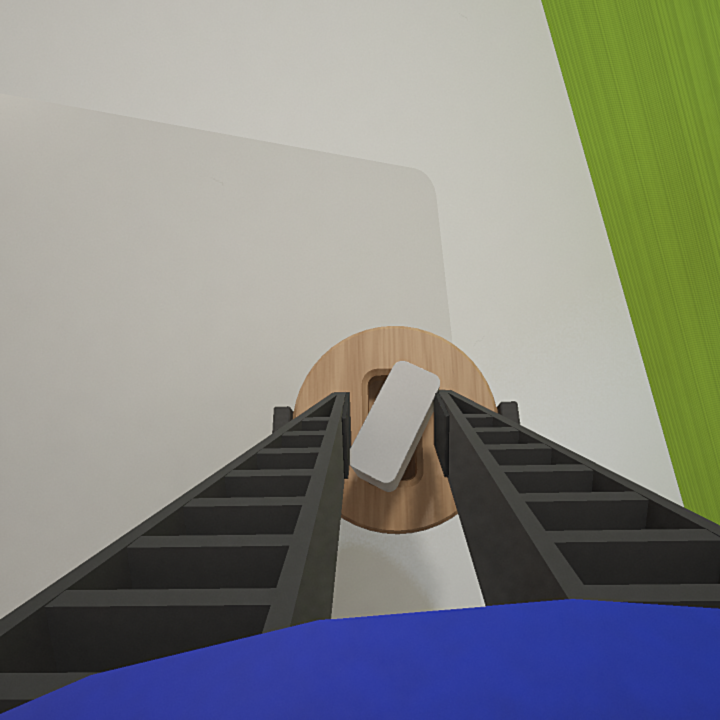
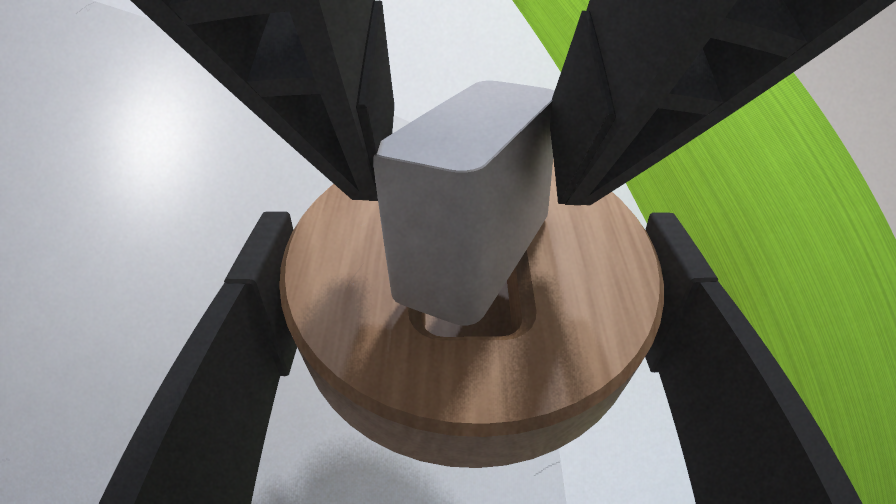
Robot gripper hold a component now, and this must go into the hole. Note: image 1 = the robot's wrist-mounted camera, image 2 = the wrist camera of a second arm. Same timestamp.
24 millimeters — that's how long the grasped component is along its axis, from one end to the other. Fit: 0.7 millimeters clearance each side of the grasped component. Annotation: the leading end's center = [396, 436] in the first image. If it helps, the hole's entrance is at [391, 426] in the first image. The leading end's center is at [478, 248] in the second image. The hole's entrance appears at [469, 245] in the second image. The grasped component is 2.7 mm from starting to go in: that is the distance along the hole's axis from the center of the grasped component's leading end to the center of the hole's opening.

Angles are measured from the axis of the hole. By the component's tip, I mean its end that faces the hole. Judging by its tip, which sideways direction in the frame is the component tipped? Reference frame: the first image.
Right
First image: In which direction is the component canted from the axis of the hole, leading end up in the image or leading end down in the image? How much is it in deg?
Down, 8.7°
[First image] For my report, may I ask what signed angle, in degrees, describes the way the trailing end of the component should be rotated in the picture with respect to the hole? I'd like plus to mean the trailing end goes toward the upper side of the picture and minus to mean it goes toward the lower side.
-8.7°
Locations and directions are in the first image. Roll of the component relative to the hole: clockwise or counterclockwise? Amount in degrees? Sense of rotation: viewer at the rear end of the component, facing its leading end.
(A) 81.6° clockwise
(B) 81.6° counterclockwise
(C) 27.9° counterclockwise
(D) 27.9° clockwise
D
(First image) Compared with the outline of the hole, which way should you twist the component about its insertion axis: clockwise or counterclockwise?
Twist it counterclockwise.
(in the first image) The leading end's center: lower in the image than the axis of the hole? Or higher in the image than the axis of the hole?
Lower
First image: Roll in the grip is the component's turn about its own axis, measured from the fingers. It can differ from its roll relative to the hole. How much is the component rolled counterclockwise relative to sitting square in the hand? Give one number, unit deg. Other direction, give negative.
-28.3
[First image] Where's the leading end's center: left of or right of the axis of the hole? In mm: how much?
Right, 1.4 mm
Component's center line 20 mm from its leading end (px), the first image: [394, 422]
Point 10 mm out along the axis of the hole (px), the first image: [392, 423]
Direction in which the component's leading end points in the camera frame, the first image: [0.09, 0.37, 0.93]
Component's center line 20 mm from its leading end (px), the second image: [479, 137]
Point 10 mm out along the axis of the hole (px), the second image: [471, 201]
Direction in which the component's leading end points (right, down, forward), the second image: [0.03, 0.80, 0.60]
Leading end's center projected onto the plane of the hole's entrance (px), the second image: [478, 259]
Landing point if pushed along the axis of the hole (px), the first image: [396, 436]
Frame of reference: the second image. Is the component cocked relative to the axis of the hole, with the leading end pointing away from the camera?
No
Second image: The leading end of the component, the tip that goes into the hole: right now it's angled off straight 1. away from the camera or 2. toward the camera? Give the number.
2
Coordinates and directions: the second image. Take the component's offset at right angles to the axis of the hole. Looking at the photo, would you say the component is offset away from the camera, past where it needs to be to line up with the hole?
No
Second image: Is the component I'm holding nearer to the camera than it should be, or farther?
It's nearer than it should be.
